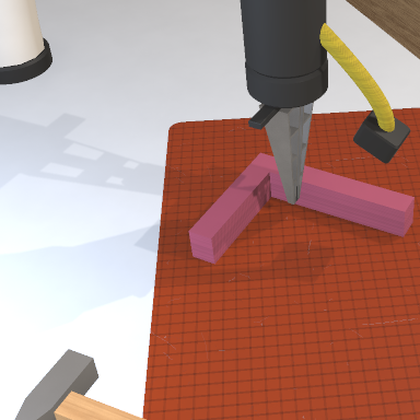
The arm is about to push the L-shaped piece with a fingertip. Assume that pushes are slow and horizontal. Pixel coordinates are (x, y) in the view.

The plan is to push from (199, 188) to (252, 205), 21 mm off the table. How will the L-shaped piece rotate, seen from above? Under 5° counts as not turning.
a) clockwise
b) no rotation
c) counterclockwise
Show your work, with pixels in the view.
In the view, it goes mostly right.
The center of mass is at (292, 201). Projected to the push's height, it's at (292, 196).
The push's line passes below the center of mass.
Pushing right, below the center of mass, turns it counterclockwise.
Answer: c
